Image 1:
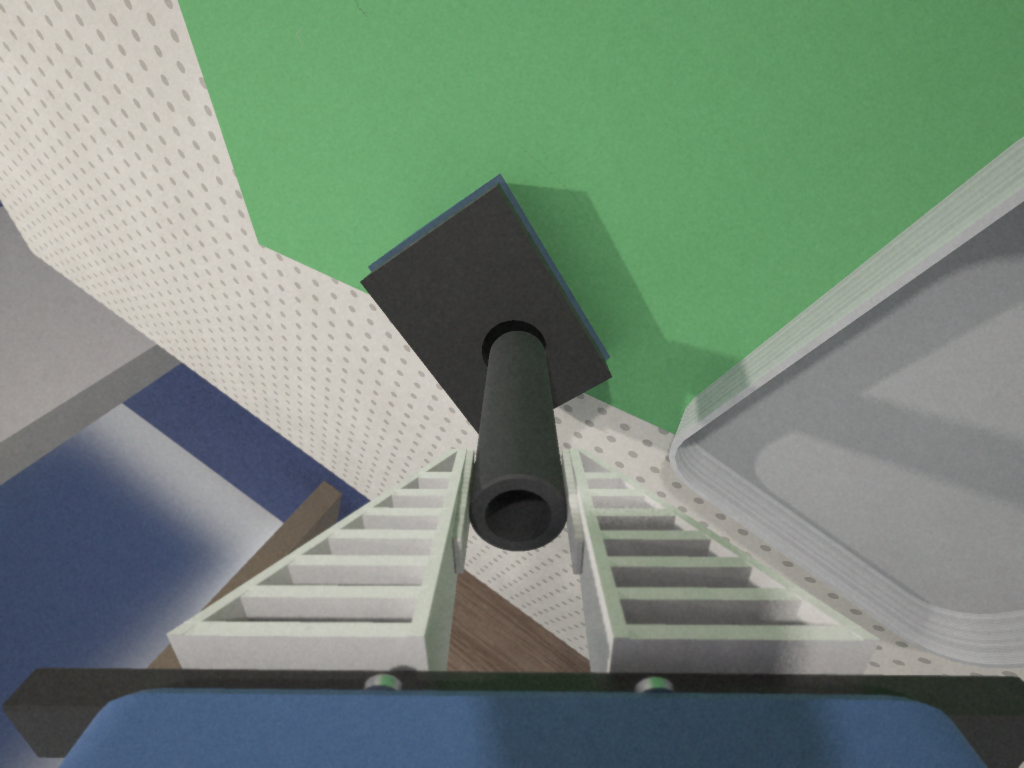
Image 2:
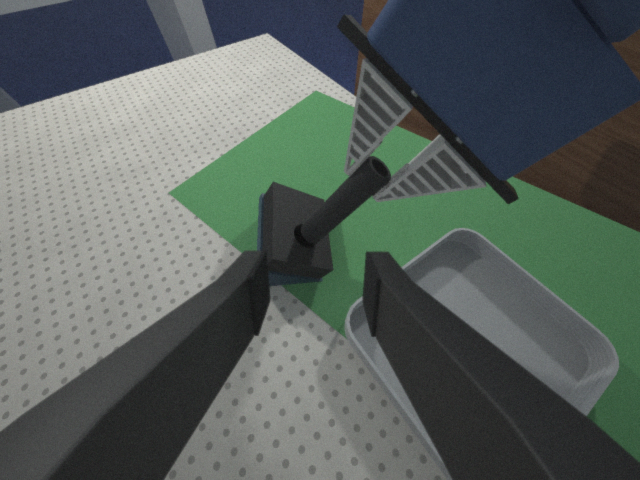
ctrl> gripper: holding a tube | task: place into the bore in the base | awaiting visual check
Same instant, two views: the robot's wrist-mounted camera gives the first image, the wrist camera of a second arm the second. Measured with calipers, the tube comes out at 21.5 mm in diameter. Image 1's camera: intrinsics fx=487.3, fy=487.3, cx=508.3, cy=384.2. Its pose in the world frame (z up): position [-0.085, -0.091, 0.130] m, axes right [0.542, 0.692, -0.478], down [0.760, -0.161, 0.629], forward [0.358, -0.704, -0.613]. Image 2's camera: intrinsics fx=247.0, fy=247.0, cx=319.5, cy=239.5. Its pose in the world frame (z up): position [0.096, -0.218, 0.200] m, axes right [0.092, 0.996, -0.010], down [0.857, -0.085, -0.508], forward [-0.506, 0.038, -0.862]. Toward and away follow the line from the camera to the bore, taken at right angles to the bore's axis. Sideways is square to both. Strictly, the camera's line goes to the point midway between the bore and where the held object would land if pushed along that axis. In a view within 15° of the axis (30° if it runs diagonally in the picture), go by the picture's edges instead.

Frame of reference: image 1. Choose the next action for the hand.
It's lined up and straight, so guide it straight in.
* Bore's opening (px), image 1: (514, 351)
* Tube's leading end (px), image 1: (517, 357)
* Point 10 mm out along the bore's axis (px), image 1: (514, 361)
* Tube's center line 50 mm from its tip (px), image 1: (517, 424)
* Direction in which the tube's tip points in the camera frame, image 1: [0.01, -0.44, 0.90]
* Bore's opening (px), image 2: (306, 235)
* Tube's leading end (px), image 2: (310, 233)
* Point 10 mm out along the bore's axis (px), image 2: (311, 230)
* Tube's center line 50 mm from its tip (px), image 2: (344, 201)
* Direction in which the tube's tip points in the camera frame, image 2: [-0.54, 0.47, 0.70]
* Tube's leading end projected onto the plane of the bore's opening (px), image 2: (307, 236)
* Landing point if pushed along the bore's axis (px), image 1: (517, 350)
